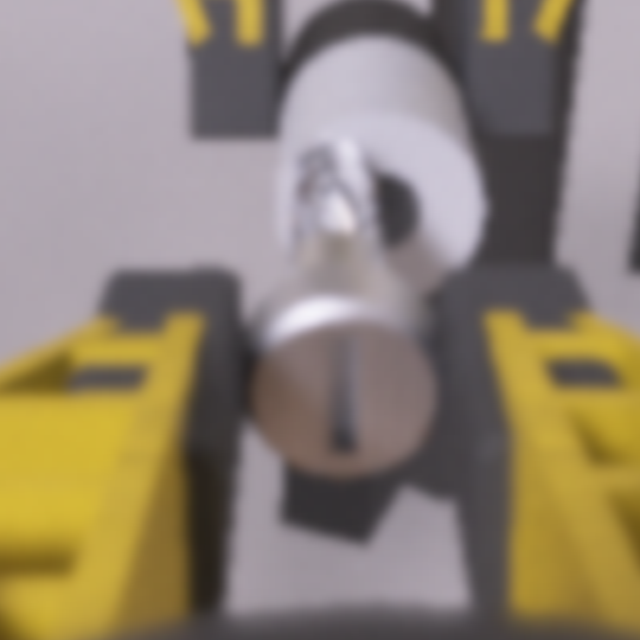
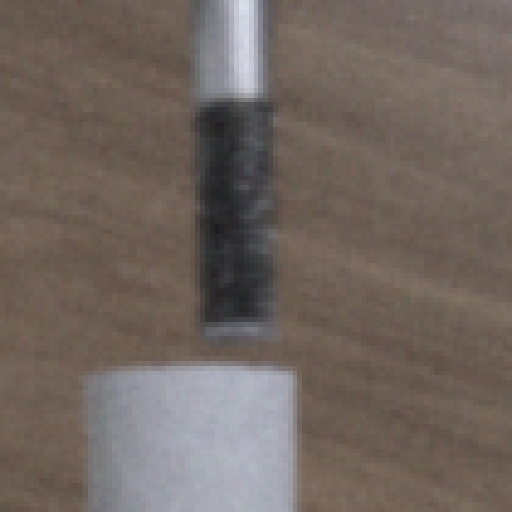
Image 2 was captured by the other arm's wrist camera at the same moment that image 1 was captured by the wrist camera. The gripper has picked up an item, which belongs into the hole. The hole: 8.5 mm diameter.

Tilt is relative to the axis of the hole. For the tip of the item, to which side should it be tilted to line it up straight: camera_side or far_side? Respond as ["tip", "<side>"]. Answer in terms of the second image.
["tip", "far_side"]

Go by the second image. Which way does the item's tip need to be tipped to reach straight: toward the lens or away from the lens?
Away from the lens, by 2°.

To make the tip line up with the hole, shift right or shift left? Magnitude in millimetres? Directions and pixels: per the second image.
4.7 mm left

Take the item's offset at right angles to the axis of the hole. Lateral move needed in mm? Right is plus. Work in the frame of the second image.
-4.7 mm

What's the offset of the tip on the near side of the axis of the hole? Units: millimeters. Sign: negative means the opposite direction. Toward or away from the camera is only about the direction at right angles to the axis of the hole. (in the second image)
5.2
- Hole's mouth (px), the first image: x=379, y=211
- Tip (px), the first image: x=333, y=172
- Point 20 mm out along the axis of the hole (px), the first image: x=386, y=297
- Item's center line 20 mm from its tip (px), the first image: x=337, y=265
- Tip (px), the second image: x=238, y=338
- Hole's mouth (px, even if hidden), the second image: x=189, y=377
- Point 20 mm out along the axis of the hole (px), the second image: x=187, y=162
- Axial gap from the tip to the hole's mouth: 3.0 mm
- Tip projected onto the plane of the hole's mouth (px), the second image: x=239, y=371
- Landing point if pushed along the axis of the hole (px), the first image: x=333, y=161

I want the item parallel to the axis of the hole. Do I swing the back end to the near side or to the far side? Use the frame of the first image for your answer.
Near side

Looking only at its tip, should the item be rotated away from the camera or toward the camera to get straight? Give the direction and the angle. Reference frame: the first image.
Away from the camera, 2°
